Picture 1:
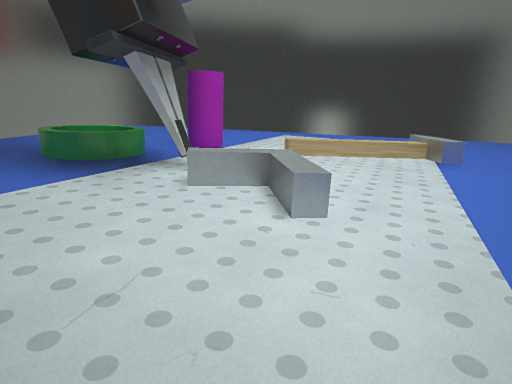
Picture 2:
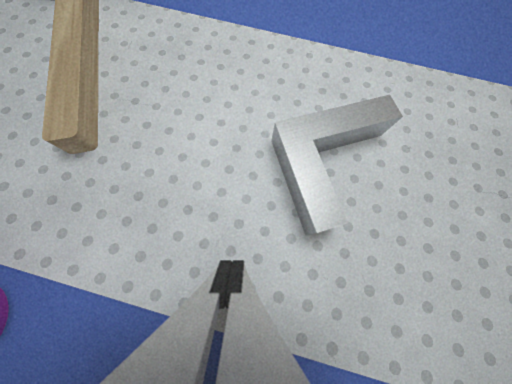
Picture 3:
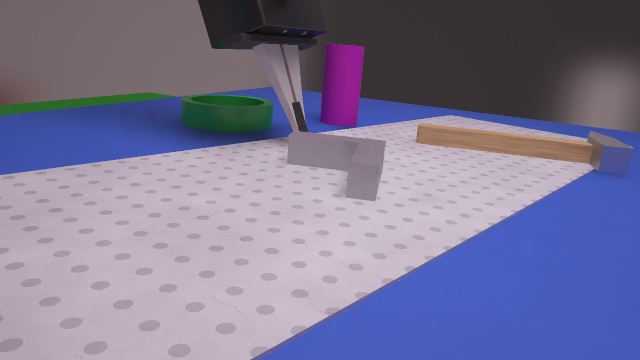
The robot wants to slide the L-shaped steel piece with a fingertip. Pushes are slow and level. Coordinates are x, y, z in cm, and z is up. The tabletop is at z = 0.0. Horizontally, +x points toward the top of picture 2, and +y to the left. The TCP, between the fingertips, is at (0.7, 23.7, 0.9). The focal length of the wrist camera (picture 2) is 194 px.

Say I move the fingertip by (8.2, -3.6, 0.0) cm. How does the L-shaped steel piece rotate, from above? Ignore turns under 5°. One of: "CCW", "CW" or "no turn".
CW

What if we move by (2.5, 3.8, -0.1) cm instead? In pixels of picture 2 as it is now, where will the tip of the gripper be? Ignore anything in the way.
(170, 221)

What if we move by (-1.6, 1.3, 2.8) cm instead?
(191, 314)

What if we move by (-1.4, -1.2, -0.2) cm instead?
(253, 292)

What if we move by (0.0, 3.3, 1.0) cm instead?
(165, 267)
